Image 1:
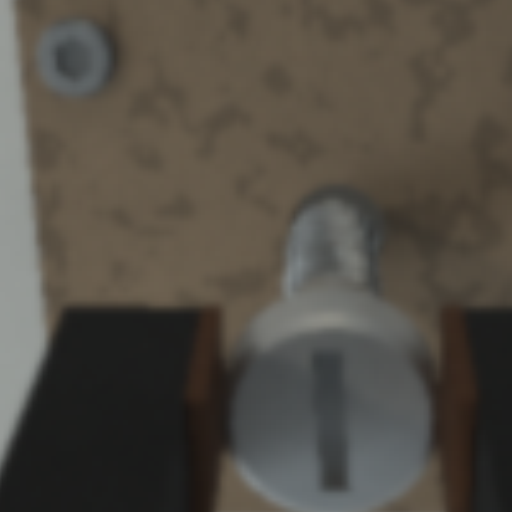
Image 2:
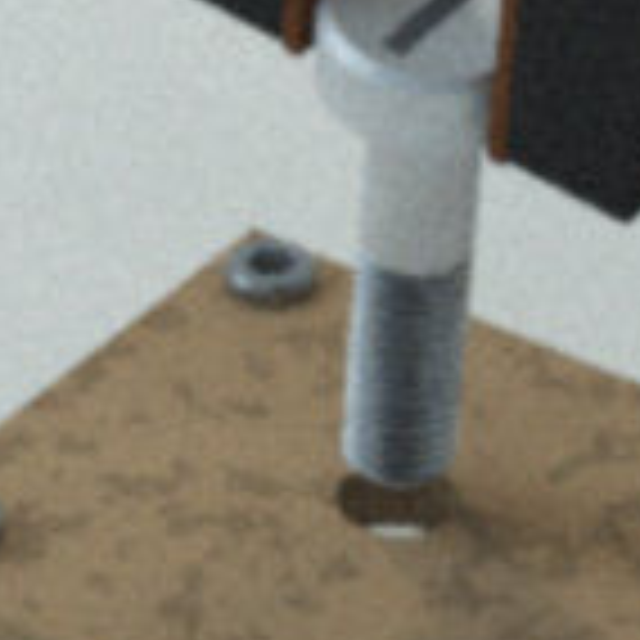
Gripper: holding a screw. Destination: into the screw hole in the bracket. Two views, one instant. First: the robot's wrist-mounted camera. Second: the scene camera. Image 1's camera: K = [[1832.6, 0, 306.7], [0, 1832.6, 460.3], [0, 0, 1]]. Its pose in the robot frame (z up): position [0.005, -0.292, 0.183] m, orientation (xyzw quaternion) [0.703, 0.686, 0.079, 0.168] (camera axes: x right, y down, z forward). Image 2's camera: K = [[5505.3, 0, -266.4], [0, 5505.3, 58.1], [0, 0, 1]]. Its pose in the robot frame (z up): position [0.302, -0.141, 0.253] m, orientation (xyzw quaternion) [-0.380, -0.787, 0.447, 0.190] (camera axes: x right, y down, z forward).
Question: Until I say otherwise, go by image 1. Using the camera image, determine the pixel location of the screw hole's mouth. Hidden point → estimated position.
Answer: [337, 232]

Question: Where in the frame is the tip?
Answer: [332, 244]

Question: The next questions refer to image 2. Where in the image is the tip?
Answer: [398, 450]

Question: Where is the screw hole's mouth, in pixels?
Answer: [398, 497]

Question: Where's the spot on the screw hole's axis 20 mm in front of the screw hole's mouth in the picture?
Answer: [405, 259]

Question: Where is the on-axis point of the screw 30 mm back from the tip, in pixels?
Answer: [426, 118]

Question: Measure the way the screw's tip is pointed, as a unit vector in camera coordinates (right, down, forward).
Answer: [0.02, 0.77, 0.63]

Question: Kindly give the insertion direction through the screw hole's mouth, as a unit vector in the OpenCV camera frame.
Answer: [0.04, 0.85, 0.53]

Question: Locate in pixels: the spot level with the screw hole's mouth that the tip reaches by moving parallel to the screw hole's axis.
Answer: [397, 498]

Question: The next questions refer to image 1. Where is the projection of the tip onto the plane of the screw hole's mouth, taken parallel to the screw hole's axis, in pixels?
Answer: [337, 233]

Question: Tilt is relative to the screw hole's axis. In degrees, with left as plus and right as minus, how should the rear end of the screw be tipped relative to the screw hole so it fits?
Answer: +6°

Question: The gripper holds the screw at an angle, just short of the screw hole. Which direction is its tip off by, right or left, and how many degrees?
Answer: Left, 6 degrees

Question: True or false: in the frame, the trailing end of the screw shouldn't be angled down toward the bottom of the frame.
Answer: True

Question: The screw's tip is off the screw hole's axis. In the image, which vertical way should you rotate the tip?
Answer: Down
